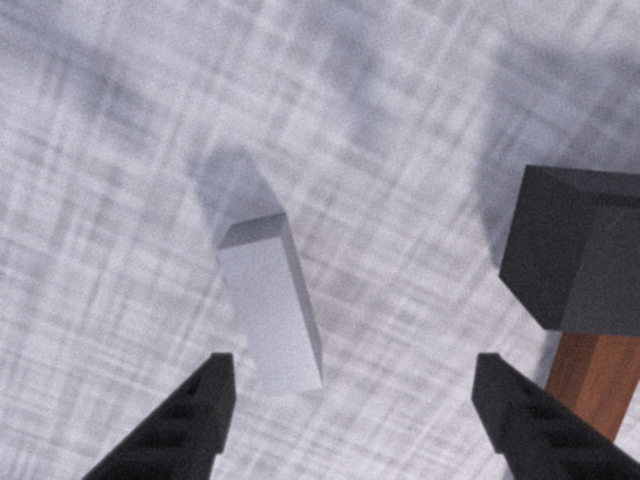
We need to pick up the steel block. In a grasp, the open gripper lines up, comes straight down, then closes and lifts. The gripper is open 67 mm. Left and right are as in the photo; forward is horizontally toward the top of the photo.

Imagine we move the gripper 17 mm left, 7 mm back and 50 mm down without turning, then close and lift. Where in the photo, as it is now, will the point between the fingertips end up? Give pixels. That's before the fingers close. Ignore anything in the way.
(299, 310)

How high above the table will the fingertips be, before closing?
16 mm

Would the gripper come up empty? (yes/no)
no

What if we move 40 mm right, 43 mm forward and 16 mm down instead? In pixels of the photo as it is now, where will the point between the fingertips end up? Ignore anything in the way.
(498, 212)

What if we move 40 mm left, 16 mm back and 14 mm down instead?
(225, 390)

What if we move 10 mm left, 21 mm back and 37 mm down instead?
(318, 361)

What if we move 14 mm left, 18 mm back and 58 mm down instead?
(309, 323)
